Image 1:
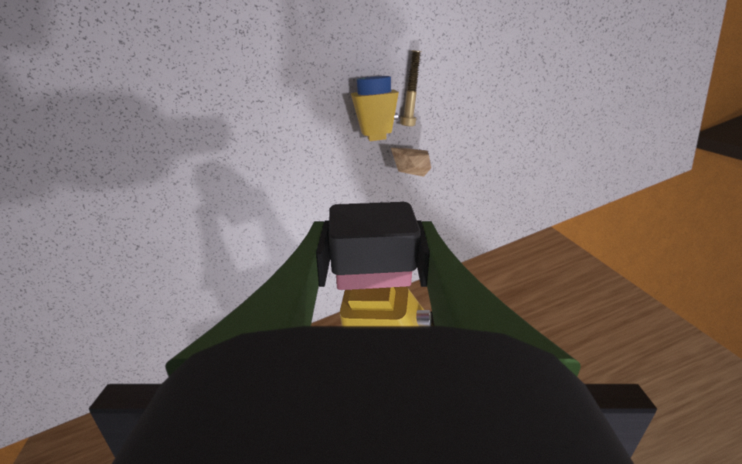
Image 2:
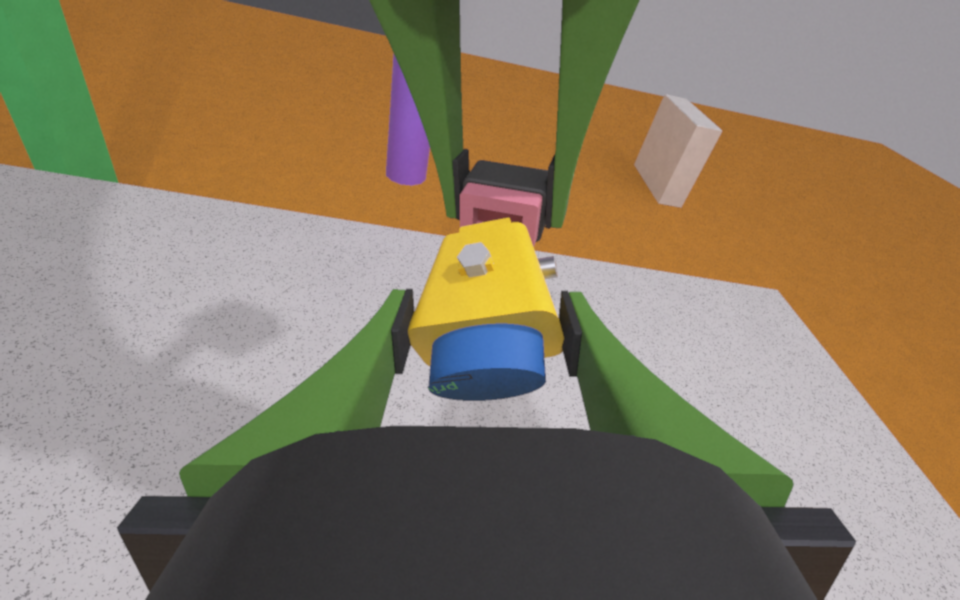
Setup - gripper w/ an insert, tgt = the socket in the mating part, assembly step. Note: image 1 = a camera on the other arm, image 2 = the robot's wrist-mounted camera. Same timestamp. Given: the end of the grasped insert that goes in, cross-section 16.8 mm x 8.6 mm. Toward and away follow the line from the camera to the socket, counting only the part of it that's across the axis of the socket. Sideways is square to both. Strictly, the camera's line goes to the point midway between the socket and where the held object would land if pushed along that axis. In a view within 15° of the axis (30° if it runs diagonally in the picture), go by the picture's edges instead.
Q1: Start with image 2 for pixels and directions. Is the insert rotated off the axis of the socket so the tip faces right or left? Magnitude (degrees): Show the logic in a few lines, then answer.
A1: Tip at [487, 230]
50 mm back along its center line: [486, 366]
If it were straight, that would be at [435, 337]
The difference has a component of 59.6 px right
At about 3.87 px/mm, that's 59.6 / 3.87 = 15.4 mm
Its tail end leans asin(15.4 / 50) = 18° that way, so its tip points left
Answer: left, 18°
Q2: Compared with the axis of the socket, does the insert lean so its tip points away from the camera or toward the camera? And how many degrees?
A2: toward, 6°
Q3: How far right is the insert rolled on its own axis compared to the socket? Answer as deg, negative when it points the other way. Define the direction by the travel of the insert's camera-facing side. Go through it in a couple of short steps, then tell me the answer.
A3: Across its tip, its midline runs from [464, 235] to [511, 226]
Matched to the socket, that would run from [463, 230] to [512, 231]
So it's rolled about 16° left
Answer: -16
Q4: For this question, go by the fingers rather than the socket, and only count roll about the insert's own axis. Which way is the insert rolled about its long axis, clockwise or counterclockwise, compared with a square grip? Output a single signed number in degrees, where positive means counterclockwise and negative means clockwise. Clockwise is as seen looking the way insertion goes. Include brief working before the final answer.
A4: Across its tip, its midline runs from [464, 235] to [511, 226]
Square in the fingers, that would run from [463, 230] to [512, 231]
So it's rolled about 16° counterclockwise
Answer: 16
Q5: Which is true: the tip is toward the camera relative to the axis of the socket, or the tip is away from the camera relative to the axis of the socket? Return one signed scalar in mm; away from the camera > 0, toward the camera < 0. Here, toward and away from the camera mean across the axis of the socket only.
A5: -1.8
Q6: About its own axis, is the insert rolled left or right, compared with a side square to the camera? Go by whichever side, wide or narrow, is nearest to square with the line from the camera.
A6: left
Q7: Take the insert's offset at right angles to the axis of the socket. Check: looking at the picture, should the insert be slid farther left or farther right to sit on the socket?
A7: Farther right
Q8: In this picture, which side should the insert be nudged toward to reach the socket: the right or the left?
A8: It should be nudged toward the right.
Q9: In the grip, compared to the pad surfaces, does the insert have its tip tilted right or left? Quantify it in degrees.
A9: 0°
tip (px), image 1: [370, 291]
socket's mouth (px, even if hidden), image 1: [372, 270]
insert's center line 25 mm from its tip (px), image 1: [383, 322]
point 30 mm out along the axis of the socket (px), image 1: [371, 324]
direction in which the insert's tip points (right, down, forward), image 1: [-0.23, -0.68, -0.70]
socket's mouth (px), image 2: [497, 223]
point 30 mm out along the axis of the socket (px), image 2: [472, 275]
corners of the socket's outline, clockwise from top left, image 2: [472, 207], [523, 216], [520, 238], [472, 230]
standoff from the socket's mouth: 8.7 mm
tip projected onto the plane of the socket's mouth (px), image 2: [494, 217]
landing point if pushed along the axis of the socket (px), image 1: [370, 274]
